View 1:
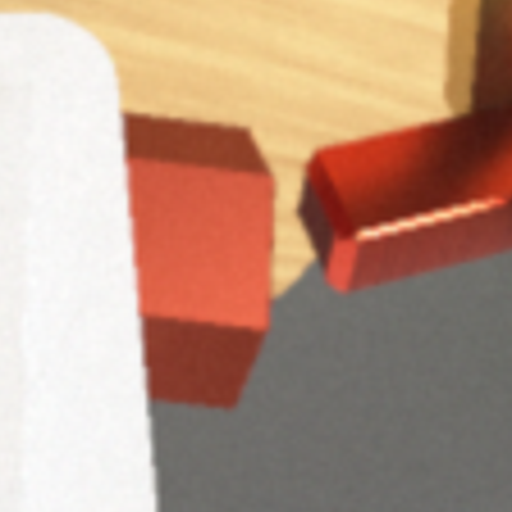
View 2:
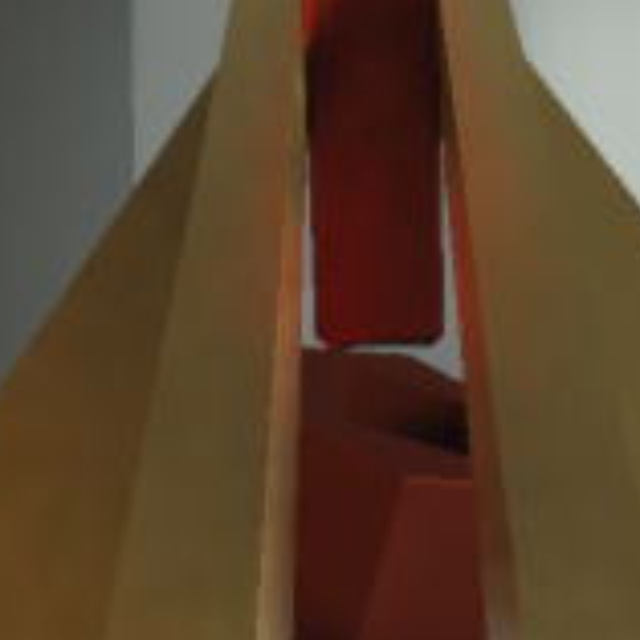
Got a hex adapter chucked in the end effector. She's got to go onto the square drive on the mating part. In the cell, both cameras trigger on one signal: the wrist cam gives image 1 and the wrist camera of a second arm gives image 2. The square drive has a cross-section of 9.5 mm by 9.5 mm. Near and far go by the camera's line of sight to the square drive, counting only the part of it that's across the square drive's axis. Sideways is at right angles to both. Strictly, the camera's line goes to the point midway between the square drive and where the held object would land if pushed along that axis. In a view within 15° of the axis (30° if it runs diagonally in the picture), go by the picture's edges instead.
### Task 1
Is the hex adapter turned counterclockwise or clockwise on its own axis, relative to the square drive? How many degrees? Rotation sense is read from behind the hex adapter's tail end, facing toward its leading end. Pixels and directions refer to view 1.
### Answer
counterclockwise, 4°
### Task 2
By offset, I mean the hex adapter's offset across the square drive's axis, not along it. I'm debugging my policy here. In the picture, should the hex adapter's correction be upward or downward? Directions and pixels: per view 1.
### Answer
Upward
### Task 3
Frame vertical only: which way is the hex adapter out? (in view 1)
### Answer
Toward the bottom
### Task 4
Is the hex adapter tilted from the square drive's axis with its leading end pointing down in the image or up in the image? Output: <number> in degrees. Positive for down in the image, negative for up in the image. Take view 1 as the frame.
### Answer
20
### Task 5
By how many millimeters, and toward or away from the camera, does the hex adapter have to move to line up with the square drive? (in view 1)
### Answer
0.9 mm away from the camera.
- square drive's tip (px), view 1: (315, 224)
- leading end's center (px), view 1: (244, 263)
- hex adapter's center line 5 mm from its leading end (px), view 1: (186, 255)
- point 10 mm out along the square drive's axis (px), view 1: (207, 251)
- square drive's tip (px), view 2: (379, 322)
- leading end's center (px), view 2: (407, 410)
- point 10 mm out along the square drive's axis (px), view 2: (383, 443)
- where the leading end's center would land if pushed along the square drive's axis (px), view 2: (405, 322)
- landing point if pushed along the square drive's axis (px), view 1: (324, 243)
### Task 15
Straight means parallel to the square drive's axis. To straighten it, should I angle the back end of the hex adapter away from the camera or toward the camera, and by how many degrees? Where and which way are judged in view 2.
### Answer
Away from the camera, 9 degrees
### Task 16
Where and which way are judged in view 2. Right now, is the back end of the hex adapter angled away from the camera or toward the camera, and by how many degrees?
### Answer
Toward the camera, 9 degrees
